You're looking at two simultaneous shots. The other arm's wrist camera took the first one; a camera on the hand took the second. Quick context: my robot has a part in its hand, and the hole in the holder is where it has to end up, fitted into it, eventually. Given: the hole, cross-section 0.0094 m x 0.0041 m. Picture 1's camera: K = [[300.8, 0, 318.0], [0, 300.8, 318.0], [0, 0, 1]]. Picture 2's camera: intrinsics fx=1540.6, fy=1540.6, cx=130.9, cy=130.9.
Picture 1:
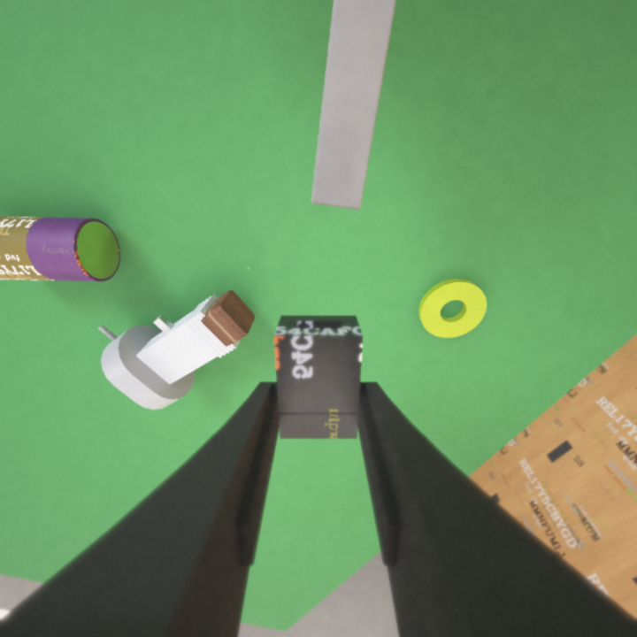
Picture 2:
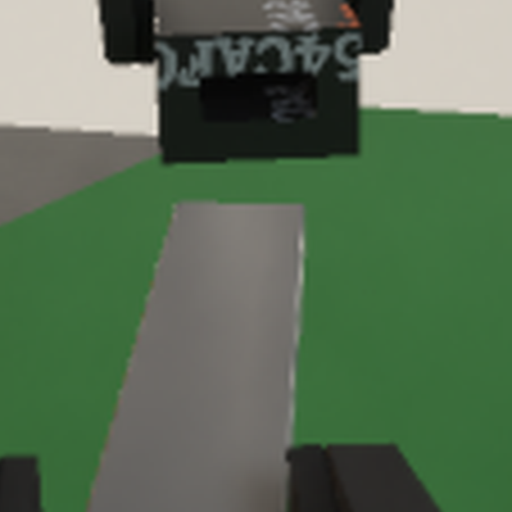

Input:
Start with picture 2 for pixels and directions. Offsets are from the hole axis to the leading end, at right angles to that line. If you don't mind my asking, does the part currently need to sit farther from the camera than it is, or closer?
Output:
closer

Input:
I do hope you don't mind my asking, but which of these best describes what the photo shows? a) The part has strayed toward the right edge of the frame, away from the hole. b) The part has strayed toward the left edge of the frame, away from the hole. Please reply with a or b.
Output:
b

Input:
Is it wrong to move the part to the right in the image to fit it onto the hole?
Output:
No

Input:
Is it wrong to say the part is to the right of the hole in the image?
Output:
Yes

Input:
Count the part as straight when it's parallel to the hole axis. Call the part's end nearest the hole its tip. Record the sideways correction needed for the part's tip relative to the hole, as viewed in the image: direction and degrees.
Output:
Left, 7°

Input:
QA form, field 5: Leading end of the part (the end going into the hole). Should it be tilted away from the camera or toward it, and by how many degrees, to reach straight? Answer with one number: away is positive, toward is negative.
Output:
-3°

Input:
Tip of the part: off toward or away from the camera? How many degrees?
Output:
Away, 3°
